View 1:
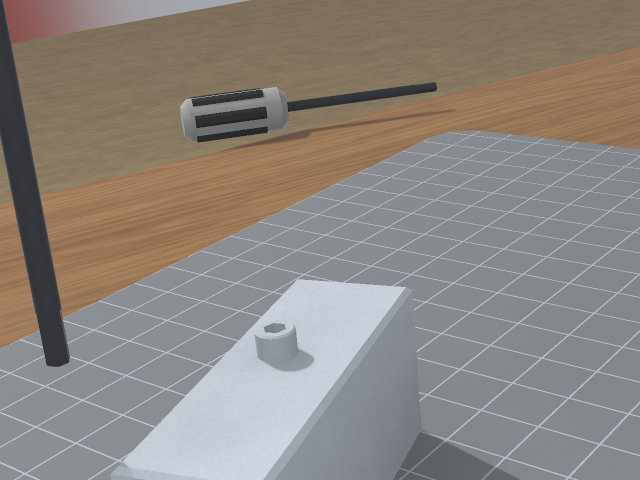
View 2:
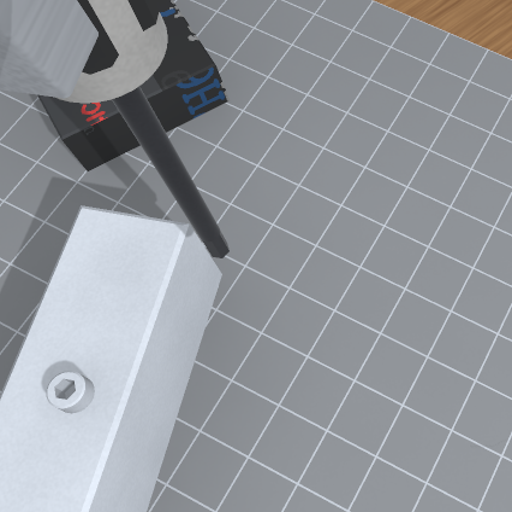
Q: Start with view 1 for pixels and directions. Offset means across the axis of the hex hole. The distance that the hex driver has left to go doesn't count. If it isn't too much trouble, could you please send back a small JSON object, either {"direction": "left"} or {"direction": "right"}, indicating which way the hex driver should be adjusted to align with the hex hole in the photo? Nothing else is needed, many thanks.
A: {"direction": "right"}

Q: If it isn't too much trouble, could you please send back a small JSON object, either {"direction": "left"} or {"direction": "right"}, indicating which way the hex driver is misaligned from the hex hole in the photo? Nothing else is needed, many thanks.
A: {"direction": "left"}

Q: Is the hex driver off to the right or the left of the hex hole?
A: It's off to the left.

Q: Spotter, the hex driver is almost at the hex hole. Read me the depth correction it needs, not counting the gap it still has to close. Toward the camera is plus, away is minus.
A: -15.5 mm

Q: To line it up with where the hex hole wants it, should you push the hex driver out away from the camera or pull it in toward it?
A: Push out

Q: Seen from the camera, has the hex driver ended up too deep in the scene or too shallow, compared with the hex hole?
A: Too shallow
